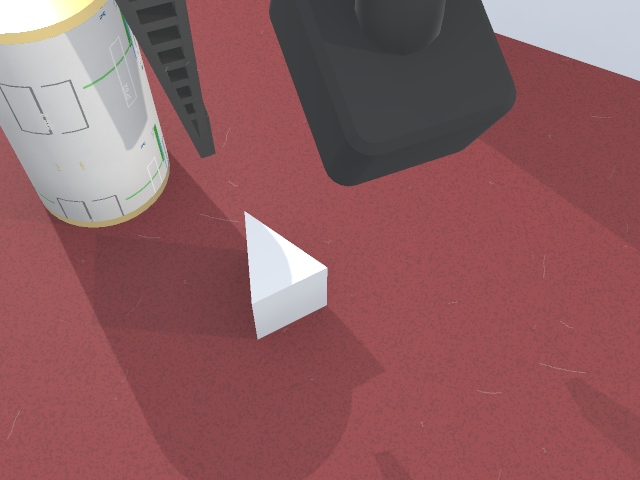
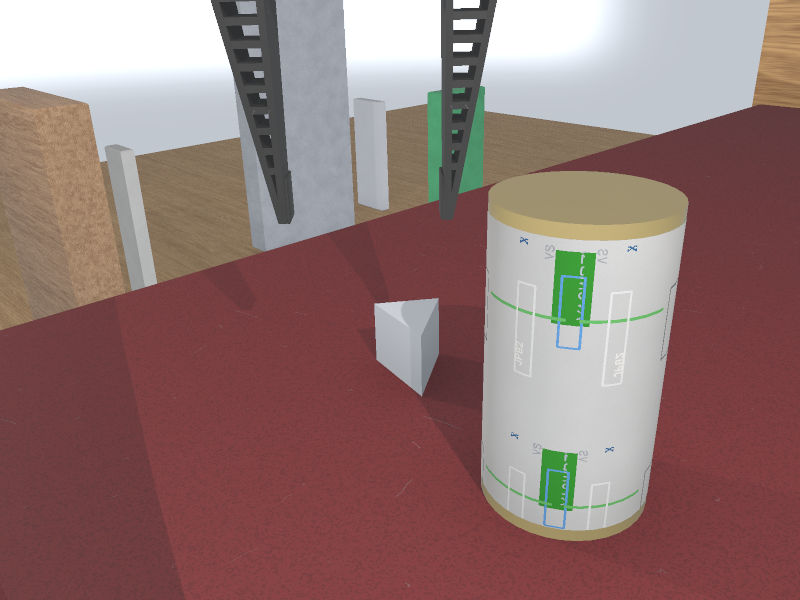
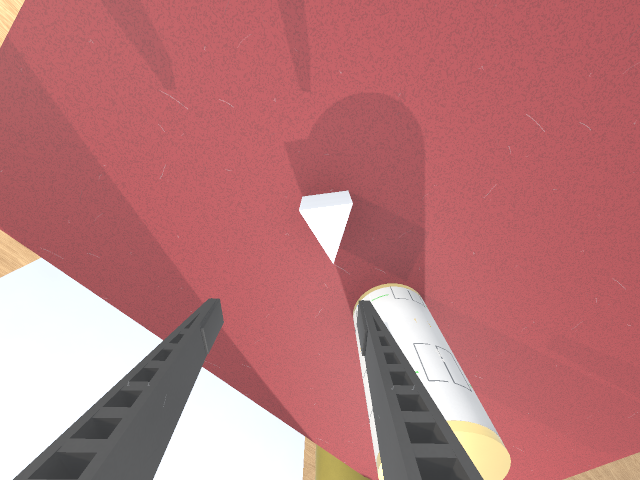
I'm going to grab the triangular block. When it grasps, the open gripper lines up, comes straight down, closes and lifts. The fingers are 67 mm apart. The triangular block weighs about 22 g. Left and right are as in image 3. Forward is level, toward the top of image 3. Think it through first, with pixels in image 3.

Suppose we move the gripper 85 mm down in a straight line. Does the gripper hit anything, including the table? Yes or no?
Path of the gripper's tip: (289, 311) to (301, 240)
Height above the table: 92 mm to 7 mm
Nothing is in the way.
Answer: No
